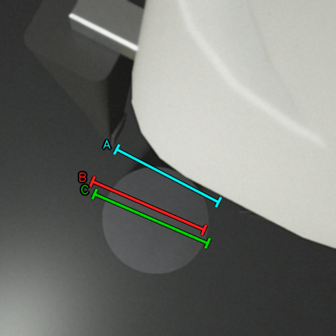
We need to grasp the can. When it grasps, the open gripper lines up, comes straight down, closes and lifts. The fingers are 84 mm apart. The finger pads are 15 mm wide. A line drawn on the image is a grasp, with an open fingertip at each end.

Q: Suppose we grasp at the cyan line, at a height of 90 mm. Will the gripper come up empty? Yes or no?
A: Yes
